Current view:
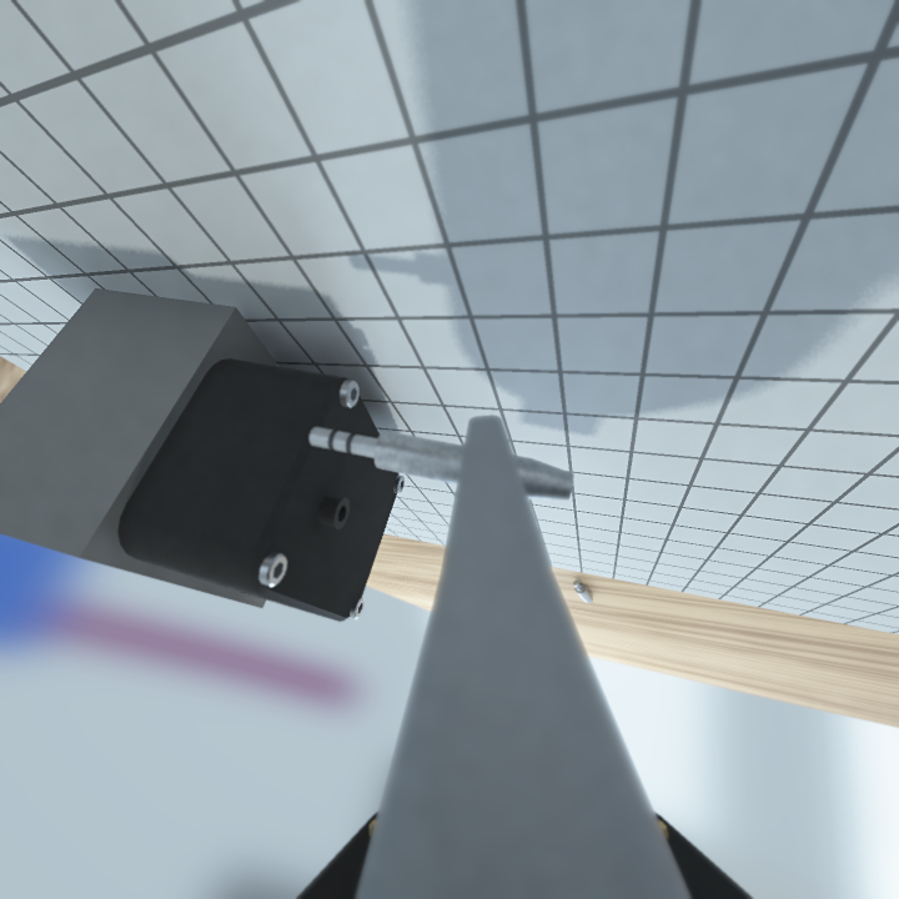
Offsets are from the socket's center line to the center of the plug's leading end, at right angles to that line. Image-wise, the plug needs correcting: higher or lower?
Lower
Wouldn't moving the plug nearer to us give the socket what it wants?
No
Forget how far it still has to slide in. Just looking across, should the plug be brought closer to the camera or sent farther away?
farther away
